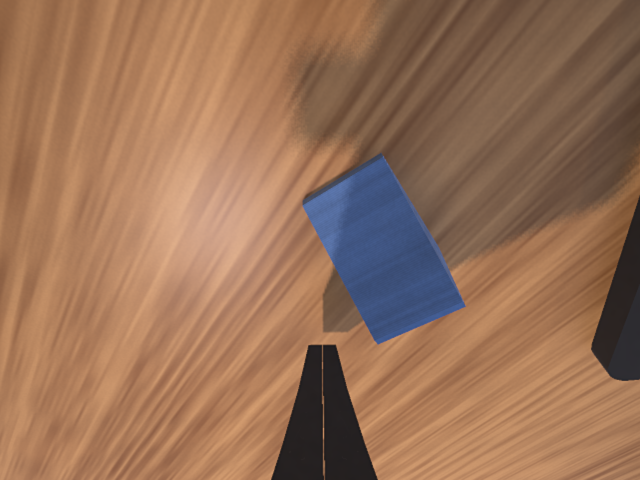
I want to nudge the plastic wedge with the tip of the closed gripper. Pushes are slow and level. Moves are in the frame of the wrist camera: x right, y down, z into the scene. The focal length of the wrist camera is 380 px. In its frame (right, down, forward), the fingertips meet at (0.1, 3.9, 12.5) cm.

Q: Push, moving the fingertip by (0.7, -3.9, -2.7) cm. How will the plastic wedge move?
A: It slides, and turns clockwise by about 25° (seen from above).
